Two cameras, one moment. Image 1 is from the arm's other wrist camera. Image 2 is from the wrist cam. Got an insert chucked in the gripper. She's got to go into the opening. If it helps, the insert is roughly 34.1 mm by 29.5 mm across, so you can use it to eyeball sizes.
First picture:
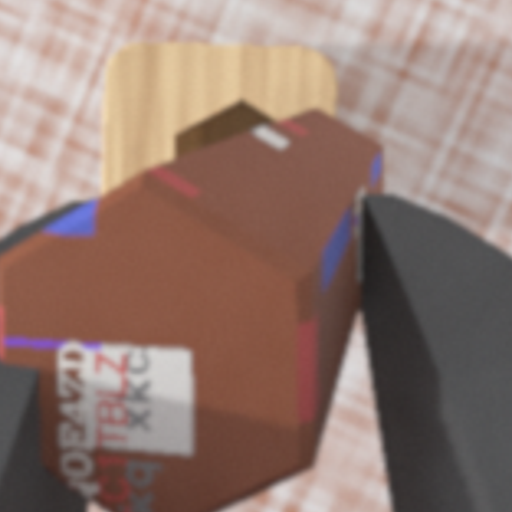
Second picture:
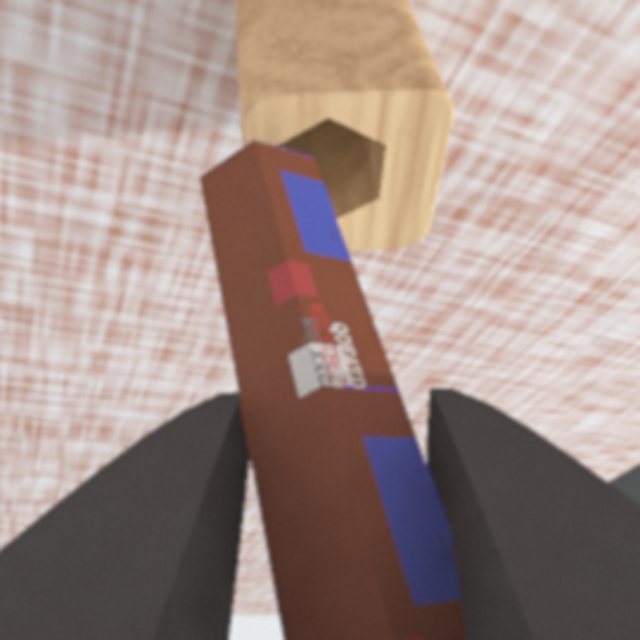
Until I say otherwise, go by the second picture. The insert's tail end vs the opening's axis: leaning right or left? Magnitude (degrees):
7 deg right
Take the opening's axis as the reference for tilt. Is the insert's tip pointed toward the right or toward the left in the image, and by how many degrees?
Toward the left, 7°
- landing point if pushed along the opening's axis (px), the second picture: (259, 179)
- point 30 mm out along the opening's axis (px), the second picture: (341, 254)
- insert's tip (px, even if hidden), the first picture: (318, 182)
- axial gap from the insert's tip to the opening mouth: 5 mm
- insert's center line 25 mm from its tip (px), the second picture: (278, 257)
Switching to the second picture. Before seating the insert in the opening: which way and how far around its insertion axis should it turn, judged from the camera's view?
clockwise 3°
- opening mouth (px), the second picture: (326, 175)
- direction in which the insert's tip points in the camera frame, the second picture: [-0.25, -0.77, 0.58]
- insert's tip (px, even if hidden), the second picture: (260, 190)
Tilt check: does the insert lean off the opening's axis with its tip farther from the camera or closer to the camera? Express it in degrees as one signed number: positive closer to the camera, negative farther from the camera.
1
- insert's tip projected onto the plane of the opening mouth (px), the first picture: (318, 179)
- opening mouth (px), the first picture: (239, 175)
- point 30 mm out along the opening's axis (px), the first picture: (224, 196)
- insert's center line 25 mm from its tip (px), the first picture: (301, 199)
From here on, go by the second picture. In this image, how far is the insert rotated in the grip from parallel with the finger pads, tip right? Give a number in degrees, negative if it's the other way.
-13
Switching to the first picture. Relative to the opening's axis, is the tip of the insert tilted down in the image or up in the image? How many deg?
1 deg down
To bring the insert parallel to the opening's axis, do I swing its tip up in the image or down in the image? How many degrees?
1 deg up
